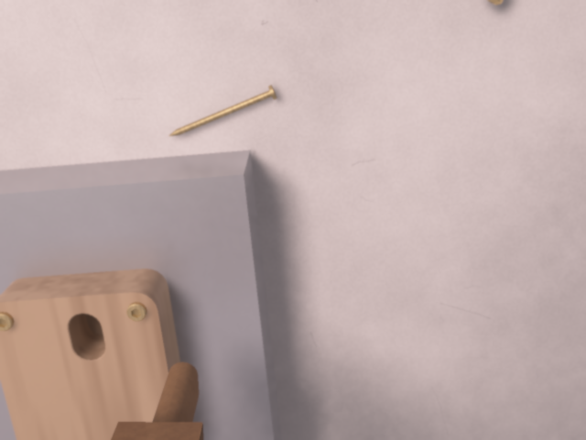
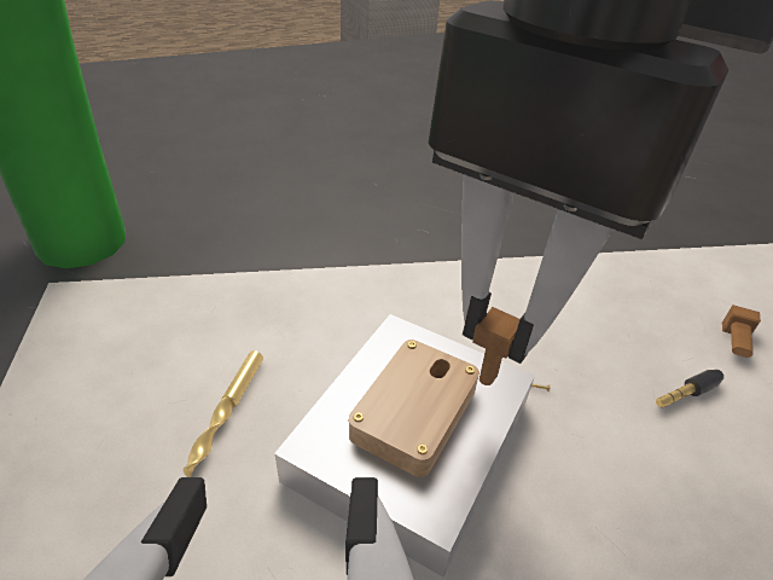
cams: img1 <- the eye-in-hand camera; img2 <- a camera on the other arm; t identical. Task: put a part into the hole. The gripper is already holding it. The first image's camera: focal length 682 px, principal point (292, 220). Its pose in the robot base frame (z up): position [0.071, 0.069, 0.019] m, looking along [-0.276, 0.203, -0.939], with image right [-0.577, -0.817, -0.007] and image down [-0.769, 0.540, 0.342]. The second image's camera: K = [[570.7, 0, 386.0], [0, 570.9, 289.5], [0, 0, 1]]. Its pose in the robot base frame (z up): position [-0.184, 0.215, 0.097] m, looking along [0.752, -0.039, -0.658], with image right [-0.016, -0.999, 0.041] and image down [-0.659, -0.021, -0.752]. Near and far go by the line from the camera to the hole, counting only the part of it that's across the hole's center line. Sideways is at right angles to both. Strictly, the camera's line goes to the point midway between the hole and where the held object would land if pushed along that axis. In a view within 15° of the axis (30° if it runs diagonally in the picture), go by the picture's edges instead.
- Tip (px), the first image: (184, 384)
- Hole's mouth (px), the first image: (86, 337)
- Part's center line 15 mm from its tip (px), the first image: (173, 420)
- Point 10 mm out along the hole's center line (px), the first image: (75, 356)
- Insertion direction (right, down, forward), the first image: [0.01, -0.34, 0.94]
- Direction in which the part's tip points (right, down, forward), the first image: [0.01, -0.34, 0.94]
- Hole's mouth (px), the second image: (439, 368)
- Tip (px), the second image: (488, 376)
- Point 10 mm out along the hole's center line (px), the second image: (441, 356)
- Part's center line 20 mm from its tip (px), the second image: (494, 350)
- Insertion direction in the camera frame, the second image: [-0.04, 0.75, 0.66]
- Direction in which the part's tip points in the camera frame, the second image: [-0.04, 0.75, 0.66]
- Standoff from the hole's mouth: 16.9 mm
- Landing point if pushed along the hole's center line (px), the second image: (483, 397)
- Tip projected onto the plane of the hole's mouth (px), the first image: (193, 349)

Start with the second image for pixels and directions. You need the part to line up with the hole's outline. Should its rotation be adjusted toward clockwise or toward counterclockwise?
It should be adjusted toward counterclockwise.

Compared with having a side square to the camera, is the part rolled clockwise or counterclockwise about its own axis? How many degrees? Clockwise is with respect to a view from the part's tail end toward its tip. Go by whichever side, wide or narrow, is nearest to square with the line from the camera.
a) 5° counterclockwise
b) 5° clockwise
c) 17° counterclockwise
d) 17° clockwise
d

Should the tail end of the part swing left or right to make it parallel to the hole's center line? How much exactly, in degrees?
0°

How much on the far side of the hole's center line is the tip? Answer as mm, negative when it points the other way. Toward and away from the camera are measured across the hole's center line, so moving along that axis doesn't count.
-13.4

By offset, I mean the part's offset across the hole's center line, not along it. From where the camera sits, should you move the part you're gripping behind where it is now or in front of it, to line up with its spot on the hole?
Behind
